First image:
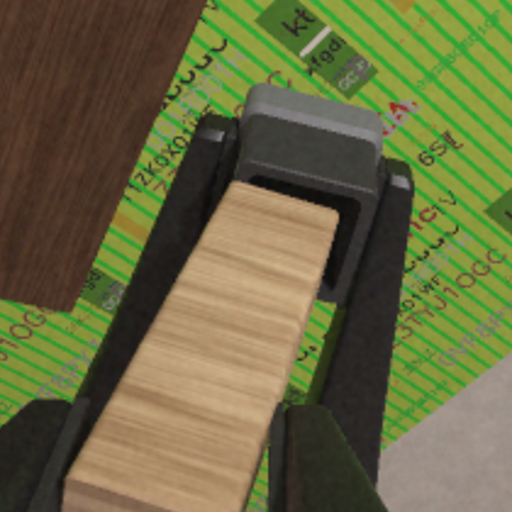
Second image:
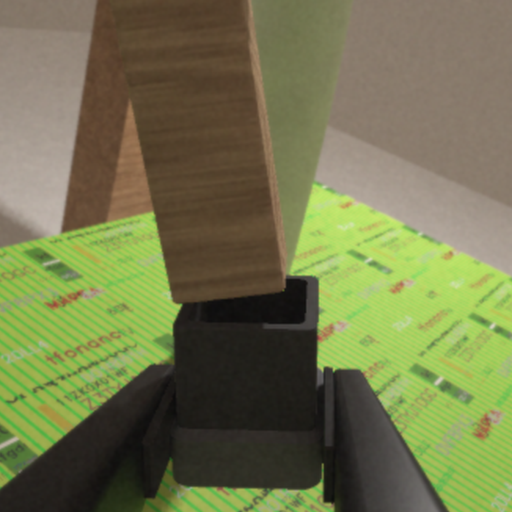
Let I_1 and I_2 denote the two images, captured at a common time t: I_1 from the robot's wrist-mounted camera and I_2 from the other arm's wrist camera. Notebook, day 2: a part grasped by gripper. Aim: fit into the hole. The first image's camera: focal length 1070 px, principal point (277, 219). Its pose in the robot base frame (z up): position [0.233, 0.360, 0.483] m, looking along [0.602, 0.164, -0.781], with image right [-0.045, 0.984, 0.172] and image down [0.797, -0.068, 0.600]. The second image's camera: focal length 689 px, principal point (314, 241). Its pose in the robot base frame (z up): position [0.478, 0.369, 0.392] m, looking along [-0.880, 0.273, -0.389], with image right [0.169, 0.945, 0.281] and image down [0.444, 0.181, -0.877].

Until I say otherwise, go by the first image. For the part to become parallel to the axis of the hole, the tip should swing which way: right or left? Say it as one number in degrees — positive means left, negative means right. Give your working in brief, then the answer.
Tip at (273, 242)
50 mm back along its center line: (203, 403)
If it were straight, that would be at (250, 416)
The difference has a component of 47.5 px left
At about 6.77 px/mm, that's 47.5 / 6.77 = 7.0 mm
Its rear end leans asin(7.0 / 50) = 8° that way, so its tip points right
Answer: 8
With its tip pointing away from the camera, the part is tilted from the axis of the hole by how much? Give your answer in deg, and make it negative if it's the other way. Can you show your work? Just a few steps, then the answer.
If it were straight, the part would be seen about 31° from end-on
It's seen about 31° from end-on
Its rear end leans 31 - 31 = 0°
Answer: 0
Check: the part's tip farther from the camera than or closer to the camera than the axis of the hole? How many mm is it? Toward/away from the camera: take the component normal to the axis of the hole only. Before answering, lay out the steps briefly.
The first image: tip at (273, 242), hole at (293, 235)
The second image: tip at (233, 277), hole at (251, 298)
Let g be the gap along the axis, d the offset away from the first image's camera, and s the offset to the right in the first image
s ≈ -3.5 mm
In the first image it looks 1.6 mm out along the axis: 0.51 g + 0.86 d + 0.01 s = 1.6
In the second image it looks 4.3 mm out along the axis: 0.91 g - 0.41 d + 0.02 s = 4.3
Solving: g = 4.5 mm, d = -0.7 mm
Answer: 0.7 mm closer
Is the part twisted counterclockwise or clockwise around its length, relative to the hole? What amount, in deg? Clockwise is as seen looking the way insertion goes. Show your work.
Across its tip, its midline runs from (220, 226) to (327, 258)
Matched to the hole, that would run from (220, 225) to (327, 259)
So it's rolled about 1° counterclockwise
Answer: 1 degree counterclockwise
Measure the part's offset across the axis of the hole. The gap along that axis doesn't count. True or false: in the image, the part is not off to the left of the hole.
False
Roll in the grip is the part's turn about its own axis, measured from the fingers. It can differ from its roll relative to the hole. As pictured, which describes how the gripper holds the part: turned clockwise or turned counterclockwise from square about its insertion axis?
It's held turned clockwise from square.
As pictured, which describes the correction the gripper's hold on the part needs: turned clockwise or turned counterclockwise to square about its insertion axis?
It needs to be turned counterclockwise.
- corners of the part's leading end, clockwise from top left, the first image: (231, 178), (341, 210), (314, 303), (210, 271)
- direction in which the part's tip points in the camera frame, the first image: [0.20, -0.46, 0.86]
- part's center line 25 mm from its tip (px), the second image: (212, 154)
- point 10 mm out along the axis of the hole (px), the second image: (251, 251)
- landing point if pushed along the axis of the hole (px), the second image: (233, 298)
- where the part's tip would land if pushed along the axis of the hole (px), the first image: (275, 230)
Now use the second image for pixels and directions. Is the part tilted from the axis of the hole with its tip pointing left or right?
right
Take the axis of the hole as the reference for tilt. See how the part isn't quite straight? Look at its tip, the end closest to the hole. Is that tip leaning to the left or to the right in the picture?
Right
